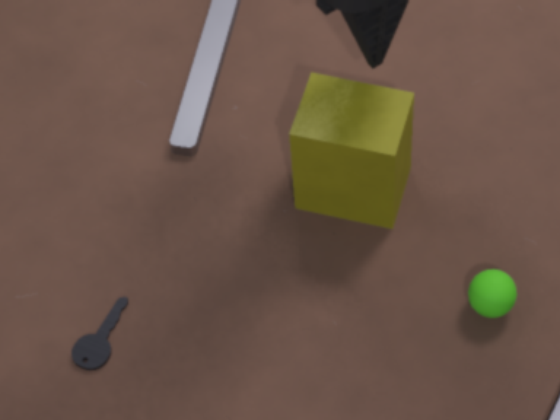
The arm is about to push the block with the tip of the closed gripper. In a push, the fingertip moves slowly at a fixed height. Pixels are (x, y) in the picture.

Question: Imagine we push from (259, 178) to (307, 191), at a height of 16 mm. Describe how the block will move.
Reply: It slides, and turns counterclockwise by about 10° (seen from above).
